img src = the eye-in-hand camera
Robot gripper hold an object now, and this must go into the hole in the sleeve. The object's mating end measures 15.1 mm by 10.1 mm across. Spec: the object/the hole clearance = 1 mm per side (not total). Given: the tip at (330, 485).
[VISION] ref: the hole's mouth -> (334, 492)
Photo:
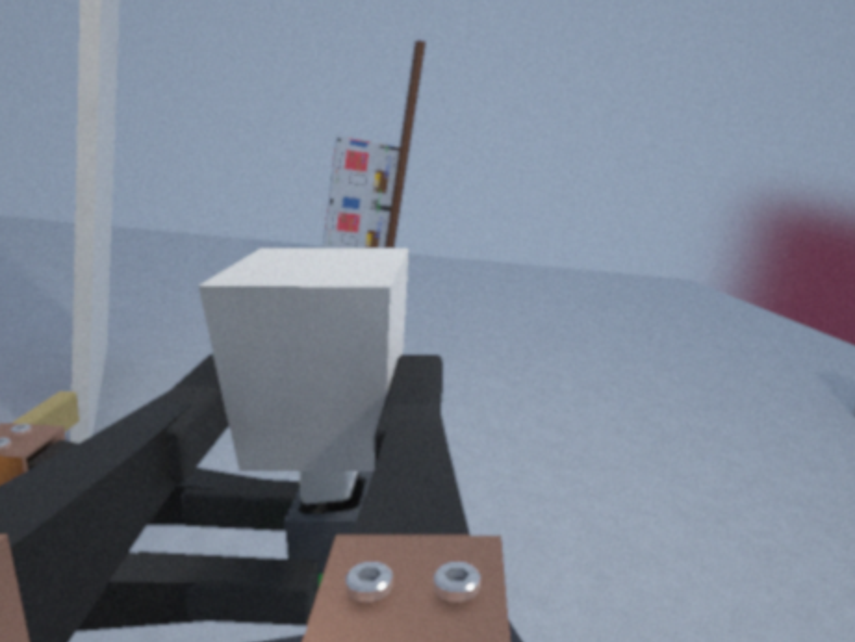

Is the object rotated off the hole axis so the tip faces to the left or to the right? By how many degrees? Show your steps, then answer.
Tip at (330, 485)
30 mm back along its center line: (323, 357)
If it were straight, that would be at (323, 358)
The difference has a component of 0.9 px to the left
At about 4.9 px/mm, that's 0.9 / 4.9 = 0.2 mm
Its back end leans asin(0.2 / 30) = 0° that way
Answer: 0°
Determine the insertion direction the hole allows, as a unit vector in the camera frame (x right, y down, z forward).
[-0.01, 0.96, 0.27]
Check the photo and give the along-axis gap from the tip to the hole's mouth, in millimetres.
1.6 mm
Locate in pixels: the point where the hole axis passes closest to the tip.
(334, 485)
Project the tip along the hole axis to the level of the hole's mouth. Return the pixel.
(331, 492)
